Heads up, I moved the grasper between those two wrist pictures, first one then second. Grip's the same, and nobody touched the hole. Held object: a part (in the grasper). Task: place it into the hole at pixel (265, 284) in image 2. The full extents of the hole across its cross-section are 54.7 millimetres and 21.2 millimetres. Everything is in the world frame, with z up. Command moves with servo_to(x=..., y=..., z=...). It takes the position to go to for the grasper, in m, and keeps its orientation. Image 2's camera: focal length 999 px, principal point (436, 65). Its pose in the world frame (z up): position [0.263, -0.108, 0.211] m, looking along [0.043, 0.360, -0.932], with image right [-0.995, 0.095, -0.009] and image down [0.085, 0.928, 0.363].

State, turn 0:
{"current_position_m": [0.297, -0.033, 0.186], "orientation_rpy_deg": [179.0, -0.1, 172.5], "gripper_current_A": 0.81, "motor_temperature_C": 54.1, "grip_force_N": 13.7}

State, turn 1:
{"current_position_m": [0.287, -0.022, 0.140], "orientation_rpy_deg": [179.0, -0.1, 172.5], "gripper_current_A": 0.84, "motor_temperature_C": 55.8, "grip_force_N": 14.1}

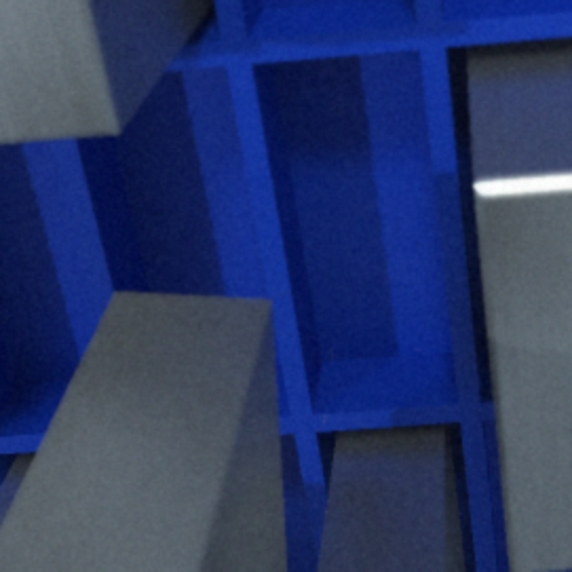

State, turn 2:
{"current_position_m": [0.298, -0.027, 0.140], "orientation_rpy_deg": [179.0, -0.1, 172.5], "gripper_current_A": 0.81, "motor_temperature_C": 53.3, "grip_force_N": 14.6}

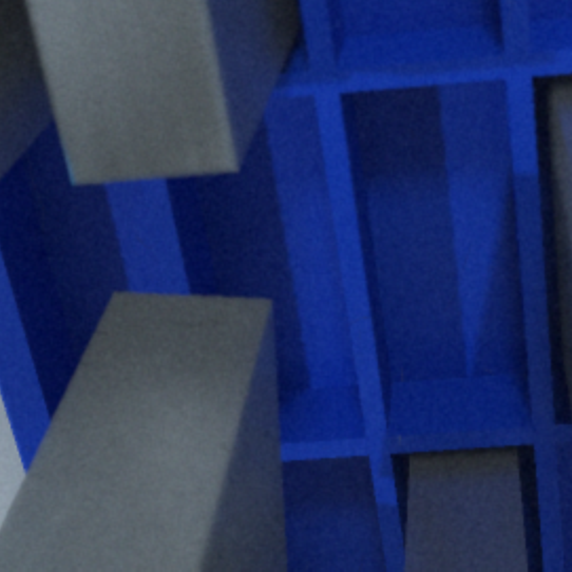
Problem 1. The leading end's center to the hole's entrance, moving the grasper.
servo_to(x=0.296, y=-0.032, z=0.113)

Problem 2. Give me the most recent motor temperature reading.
53.3 C

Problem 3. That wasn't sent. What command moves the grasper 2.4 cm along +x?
servo_to(x=0.322, y=-0.027, z=0.140)
